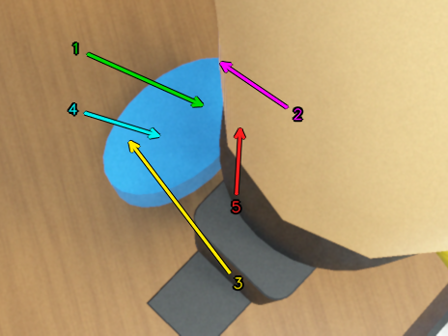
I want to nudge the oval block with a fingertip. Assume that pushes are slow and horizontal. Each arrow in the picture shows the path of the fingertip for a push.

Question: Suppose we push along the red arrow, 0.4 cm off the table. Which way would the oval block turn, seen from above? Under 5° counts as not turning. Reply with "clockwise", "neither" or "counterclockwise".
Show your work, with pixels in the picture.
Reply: The push goes from [236, 193] to [240, 129].
In the picture, it goes mostly up.
The center of mass is at [179, 135]. Projected to the push's height, it's at [180, 142].
The push's line passes right of the center of mass.
Pushing up, right of the center of mass, turns it counterclockwise.
Answer: counterclockwise
